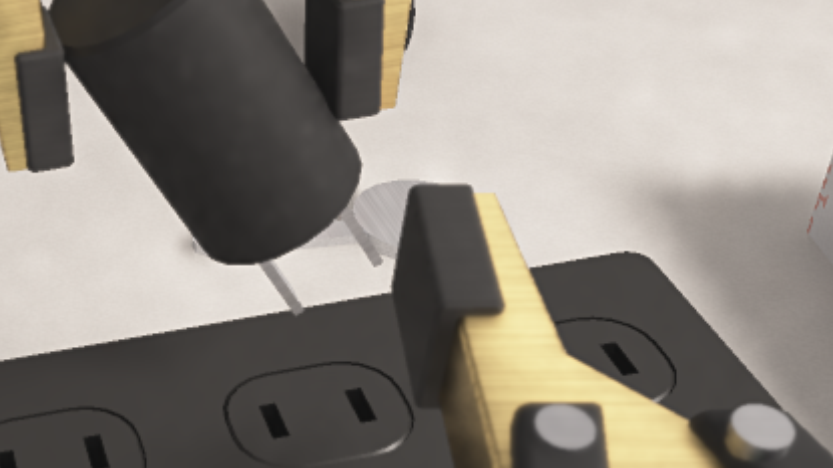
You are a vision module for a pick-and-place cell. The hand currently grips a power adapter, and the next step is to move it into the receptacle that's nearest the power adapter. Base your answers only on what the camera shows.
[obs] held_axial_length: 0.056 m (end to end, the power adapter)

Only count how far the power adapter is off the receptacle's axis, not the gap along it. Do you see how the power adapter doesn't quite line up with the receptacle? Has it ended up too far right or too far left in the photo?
It's ended up too far right.
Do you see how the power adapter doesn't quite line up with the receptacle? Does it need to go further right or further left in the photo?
It needs to go further left.
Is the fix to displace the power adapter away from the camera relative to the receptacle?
No
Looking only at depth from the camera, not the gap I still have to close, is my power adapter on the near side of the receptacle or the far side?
It's on the far side.
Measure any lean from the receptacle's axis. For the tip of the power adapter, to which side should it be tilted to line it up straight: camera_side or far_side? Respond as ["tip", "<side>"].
["tip", "camera_side"]
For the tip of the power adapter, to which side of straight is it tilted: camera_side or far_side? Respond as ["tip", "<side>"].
["tip", "far_side"]
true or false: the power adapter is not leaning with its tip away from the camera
false
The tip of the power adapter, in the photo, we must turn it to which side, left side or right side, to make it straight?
left
